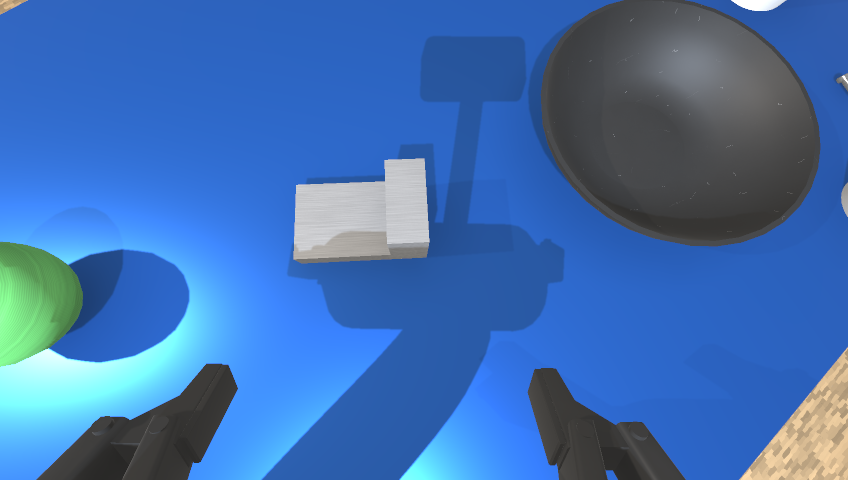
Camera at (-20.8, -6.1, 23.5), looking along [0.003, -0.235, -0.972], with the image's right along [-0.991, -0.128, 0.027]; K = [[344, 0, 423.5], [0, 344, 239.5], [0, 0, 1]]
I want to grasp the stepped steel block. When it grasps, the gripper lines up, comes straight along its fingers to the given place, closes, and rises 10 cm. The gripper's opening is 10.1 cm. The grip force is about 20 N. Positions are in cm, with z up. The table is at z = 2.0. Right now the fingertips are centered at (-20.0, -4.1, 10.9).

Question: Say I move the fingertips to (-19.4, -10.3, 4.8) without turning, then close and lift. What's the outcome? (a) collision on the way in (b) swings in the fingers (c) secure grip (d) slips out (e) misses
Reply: c
